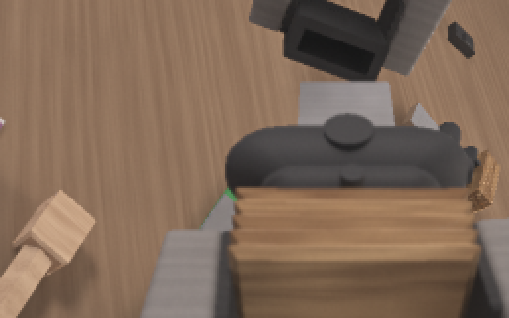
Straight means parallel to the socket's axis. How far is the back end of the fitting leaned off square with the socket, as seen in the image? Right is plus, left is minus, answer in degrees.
-5.0°
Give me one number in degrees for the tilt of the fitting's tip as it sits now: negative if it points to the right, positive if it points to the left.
-5.0°
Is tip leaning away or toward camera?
toward
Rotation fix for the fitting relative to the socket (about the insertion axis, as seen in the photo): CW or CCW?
CW
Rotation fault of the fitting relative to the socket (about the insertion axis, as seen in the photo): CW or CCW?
CCW
